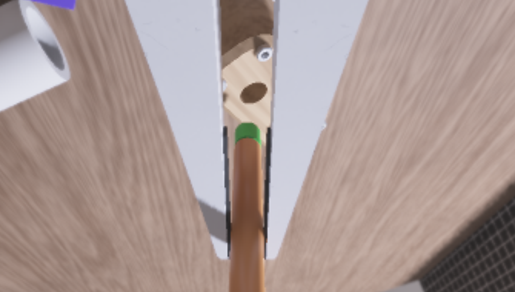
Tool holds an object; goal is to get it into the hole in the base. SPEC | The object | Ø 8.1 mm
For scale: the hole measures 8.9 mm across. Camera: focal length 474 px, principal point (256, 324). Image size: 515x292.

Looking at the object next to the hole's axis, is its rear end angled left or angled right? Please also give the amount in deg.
10° left
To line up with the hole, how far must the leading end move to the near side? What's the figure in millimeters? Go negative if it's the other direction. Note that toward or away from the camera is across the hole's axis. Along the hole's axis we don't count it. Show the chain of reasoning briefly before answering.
Leading end at (247, 132), hole at (253, 93)
Gap along the axis ≈ 9.5 mm
Pushed straight in, it lands at (238, 107)
Its miss has a component of 6.7 px to the far side
Scale that way ≈ 2.09 px/mm
Offset = 6.7 / 2.09 = 3.2 mm
Answer: 3.2
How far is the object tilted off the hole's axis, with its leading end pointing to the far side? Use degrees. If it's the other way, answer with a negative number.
29
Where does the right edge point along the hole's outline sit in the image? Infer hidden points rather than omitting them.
(267, 87)
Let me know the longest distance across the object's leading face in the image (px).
20
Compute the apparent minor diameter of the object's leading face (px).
18
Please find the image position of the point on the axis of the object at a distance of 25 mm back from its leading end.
(247, 180)
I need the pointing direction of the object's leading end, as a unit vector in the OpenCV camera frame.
[-0.01, -0.79, 0.62]
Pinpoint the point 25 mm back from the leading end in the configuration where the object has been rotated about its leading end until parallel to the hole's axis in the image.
(273, 202)
